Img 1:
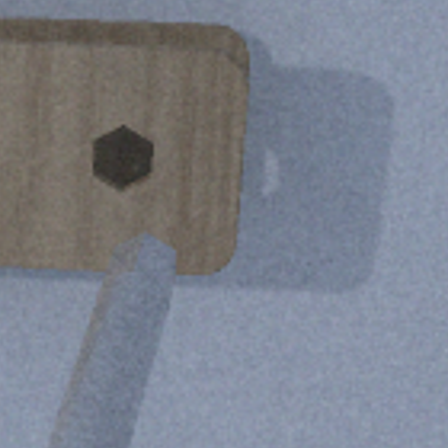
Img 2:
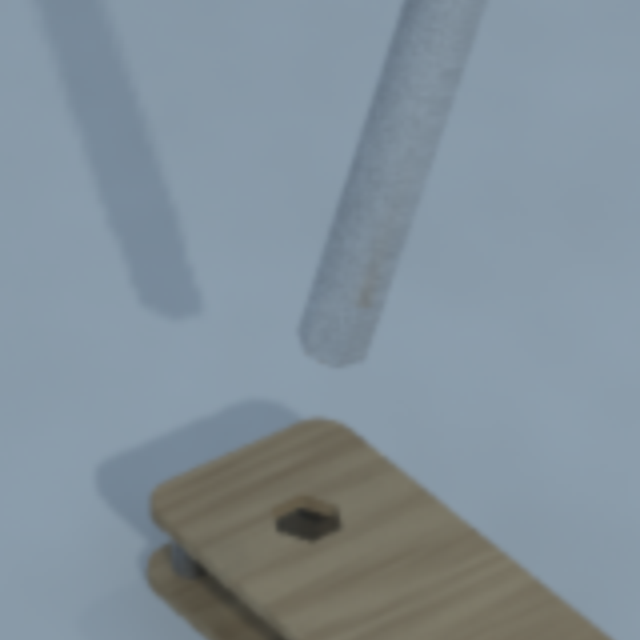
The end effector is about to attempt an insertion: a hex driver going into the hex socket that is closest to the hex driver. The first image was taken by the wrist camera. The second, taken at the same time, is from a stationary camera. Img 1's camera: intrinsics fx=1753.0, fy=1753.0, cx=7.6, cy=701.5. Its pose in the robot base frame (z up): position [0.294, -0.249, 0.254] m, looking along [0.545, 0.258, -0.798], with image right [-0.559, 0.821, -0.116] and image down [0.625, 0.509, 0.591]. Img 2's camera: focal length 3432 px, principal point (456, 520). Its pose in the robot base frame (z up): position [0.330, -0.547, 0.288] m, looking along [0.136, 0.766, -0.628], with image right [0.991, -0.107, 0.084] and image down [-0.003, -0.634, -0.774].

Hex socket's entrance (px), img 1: (122, 159)
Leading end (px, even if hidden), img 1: (146, 261)
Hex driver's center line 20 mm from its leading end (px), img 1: (118, 349)
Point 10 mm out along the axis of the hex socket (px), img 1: (117, 185)
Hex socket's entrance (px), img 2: (307, 518)
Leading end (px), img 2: (330, 349)
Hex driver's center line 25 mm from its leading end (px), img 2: (384, 184)
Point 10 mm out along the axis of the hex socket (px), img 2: (311, 456)
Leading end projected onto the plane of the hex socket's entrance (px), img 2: (320, 482)
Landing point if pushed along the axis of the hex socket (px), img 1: (154, 202)
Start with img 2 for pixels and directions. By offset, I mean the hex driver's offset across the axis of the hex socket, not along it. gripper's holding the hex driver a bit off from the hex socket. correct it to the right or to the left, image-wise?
to the left
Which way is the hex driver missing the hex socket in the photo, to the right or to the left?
It's missing it to the right.
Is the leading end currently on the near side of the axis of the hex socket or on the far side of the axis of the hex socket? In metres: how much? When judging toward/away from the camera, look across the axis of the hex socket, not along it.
0.0074 m to the far side
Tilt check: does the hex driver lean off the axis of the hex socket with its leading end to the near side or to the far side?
Near side
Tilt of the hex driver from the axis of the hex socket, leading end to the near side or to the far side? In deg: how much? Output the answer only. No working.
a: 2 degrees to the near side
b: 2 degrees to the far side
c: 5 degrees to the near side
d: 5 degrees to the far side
a
